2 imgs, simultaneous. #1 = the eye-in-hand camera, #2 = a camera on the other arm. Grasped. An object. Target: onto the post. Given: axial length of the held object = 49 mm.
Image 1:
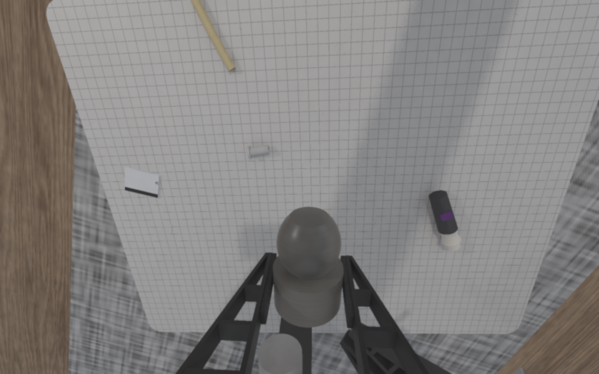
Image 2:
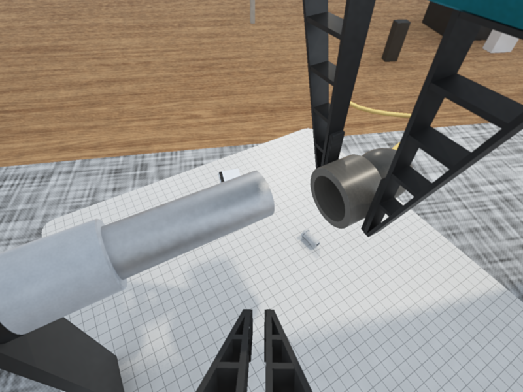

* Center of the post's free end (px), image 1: (280, 352)
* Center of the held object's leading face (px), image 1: (307, 299)
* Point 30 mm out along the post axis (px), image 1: (277, 310)
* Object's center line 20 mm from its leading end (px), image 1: (308, 268)
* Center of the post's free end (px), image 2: (262, 193)
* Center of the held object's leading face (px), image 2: (328, 198)
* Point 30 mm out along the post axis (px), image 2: (312, 173)
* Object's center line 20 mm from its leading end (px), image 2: (359, 185)
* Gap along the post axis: 31.2 mm
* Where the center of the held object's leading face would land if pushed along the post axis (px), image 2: (276, 222)
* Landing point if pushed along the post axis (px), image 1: (307, 342)

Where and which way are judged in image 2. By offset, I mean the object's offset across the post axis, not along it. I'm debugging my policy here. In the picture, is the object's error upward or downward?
Downward

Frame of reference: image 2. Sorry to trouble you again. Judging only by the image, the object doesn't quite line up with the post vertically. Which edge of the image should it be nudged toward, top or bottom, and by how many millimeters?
Top, 15.6 mm

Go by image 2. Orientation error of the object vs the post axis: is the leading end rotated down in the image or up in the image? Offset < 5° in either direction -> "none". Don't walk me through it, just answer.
none

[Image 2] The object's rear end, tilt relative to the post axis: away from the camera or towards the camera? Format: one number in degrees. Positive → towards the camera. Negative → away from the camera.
3

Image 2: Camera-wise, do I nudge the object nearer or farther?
farther

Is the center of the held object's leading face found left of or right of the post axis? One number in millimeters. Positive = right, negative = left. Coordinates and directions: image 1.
15.0

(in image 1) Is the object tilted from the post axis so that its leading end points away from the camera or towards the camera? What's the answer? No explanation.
Away

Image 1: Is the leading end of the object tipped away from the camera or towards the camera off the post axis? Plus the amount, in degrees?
3° away
